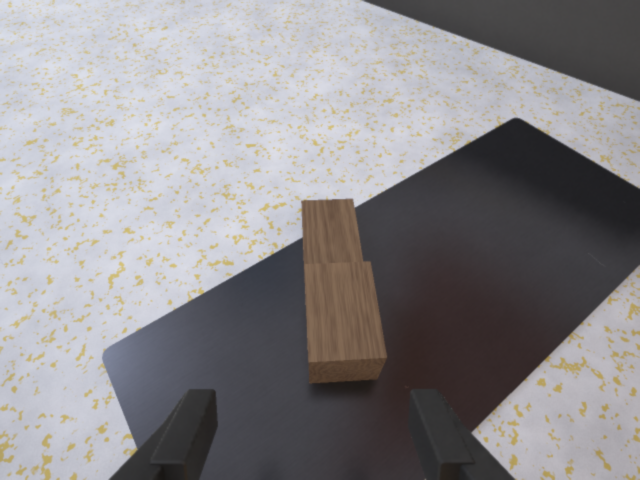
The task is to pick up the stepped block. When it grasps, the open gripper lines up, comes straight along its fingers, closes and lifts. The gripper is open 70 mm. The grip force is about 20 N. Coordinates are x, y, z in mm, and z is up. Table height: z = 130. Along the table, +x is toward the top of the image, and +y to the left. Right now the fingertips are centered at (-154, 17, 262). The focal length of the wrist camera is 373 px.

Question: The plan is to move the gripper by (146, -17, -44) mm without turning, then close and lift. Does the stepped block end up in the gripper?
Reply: No

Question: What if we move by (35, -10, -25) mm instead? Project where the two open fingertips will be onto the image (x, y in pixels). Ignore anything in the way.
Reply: (261, 341) and (408, 341)

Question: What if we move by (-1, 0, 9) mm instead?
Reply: (211, 404) and (414, 404)
